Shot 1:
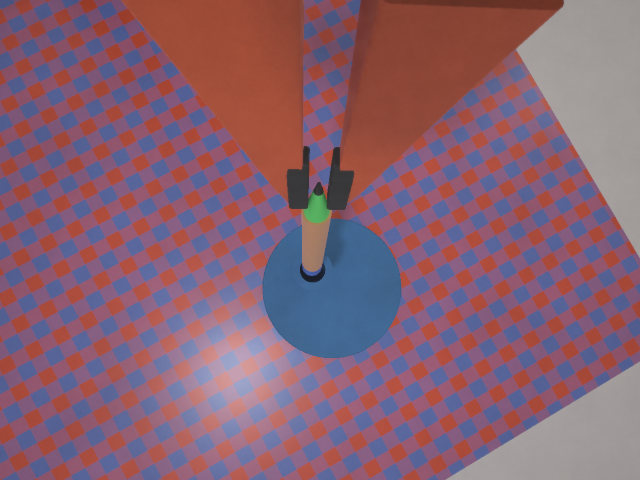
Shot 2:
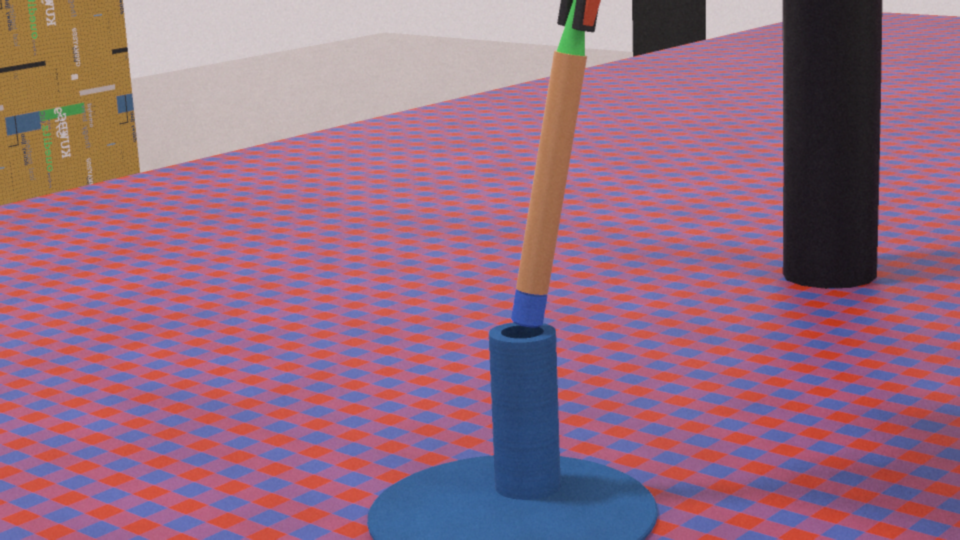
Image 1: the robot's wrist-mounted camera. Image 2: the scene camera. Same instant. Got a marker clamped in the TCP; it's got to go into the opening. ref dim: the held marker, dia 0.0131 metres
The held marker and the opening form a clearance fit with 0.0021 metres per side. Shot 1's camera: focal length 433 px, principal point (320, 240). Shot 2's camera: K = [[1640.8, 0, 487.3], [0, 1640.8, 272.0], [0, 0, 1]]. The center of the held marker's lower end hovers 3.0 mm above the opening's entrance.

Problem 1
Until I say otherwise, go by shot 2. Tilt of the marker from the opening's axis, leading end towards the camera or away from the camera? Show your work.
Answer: If it were straight, the marker would be seen about 72° from end-on
It's seen about 77° from end-on
Its rear end leans 77 - 72 = 5° away from the camera, so its leading end points towards the camera
=> towards

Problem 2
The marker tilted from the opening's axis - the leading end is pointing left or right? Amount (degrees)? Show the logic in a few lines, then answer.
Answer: Leading end at (526, 323)
50 mm back along its center line: (546, 202)
If it were straight, that would be at (522, 203)
The difference has a component of 24.1 px right
At about 2.52 px/mm, that's 24.1 / 2.52 = 9.6 mm
Its rear end leans asin(9.6 / 50) = 11° that way, so its leading end points left
=> 11° left
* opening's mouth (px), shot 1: (312, 269)
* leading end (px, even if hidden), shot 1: (311, 266)
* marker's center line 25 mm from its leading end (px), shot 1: (312, 257)
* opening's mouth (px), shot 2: (522, 331)
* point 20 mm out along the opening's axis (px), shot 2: (520, 284)
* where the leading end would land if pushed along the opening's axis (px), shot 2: (526, 330)
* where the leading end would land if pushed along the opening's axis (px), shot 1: (311, 266)

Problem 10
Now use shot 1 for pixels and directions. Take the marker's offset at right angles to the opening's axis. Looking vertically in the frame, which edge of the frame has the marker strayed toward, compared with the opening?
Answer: The top edge

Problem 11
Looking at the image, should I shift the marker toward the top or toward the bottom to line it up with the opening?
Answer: Shift it toward the bottom of the image.
